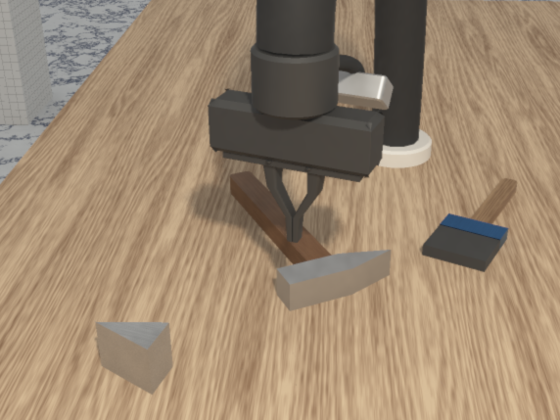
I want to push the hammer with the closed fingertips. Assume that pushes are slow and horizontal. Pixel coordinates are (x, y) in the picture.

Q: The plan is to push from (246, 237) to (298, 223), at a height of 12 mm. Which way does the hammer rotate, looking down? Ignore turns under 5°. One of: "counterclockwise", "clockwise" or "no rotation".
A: clockwise
